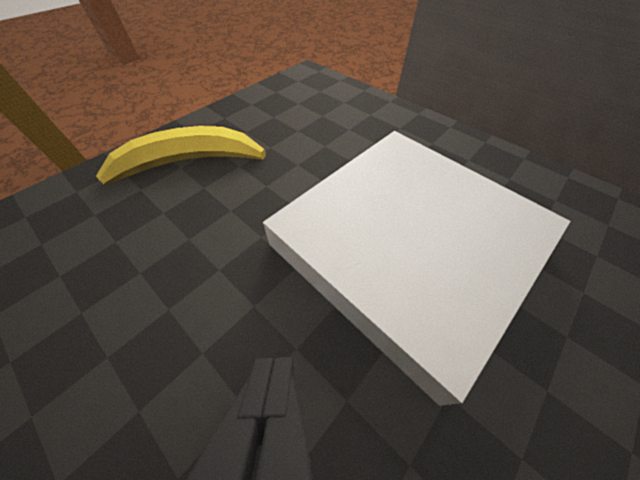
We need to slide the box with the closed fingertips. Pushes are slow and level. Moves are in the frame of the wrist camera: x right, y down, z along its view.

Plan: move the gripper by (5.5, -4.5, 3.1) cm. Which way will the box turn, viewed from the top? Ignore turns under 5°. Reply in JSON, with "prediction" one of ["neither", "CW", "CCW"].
{"prediction": "neither"}

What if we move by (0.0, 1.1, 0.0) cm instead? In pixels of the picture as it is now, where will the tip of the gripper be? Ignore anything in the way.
(274, 390)

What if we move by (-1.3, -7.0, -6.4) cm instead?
(188, 235)
